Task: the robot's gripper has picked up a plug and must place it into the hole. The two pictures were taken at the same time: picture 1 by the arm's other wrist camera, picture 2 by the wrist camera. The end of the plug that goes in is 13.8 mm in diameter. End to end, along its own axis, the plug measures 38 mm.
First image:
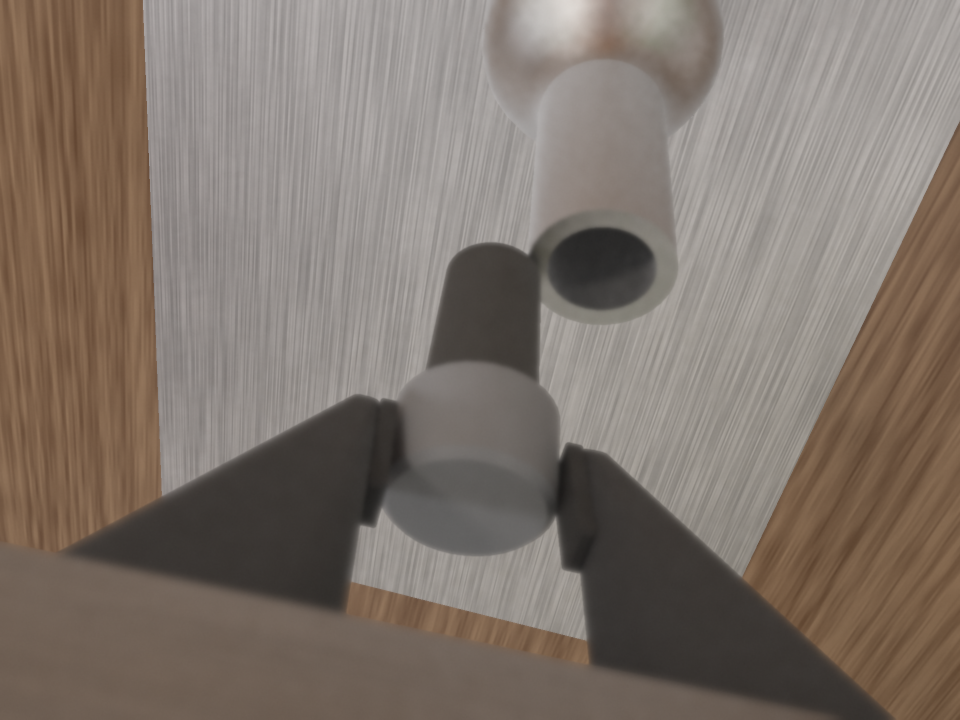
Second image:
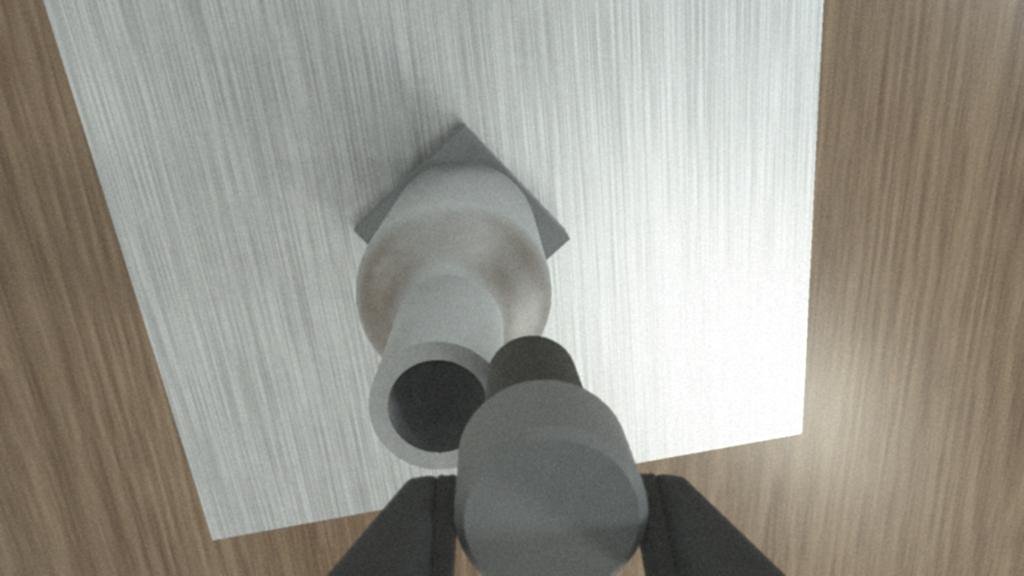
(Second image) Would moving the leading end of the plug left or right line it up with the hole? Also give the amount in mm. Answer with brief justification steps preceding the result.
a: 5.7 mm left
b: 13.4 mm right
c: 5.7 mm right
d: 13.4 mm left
Tip at (531, 378), hole at (437, 407)
Gap along the axis ≈ 1.6 mm
Pushed straight in, it lands at (531, 374)
Its miss has a component of 93.1 px right
Scale that way ≈ 6.95 px/mm
Offset = 93.1 / 6.95 = 13.4 mm
So: d

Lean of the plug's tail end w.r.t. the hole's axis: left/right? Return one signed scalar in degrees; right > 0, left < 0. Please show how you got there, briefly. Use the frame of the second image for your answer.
Tip at (531, 378)
30 mm back along its center line: (546, 481)
If it were straight, that would be at (545, 481)
The difference has a component of 0.6 px right
At about 9.32 px/mm, that's 0.6 / 9.32 = 0.1 mm
Its tail end leans asin(0.1 / 30) = 0° that way
So: 0

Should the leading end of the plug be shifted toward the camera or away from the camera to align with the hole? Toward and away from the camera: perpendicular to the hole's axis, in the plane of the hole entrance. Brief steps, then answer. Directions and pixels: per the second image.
The second image: tip at (531, 378), hole at (437, 407)
The first image: tip at (493, 279), hole at (601, 270)
Let g be the gap along the axis, d the offset away from the second image's camera, and s the offset to the right in the second image
s ≈ 13.4 mm
In the second image it looks -5.8 mm out along the axis: 0.4 g + 0.91 d - 0.12 s = -5.8
In the first image it looks 1.1 mm out along the axis: 0.65 g - 0.71 d - 0.27 s = 1.1
Solving: g = 1.5 mm, d = -5.3 mm
So: Away
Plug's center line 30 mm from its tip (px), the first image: (473, 453)
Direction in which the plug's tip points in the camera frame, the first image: [0.09, -0.71, 0.70]
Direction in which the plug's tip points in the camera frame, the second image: [-0.03, -0.26, 0.96]
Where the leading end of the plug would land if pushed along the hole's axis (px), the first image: (494, 272)
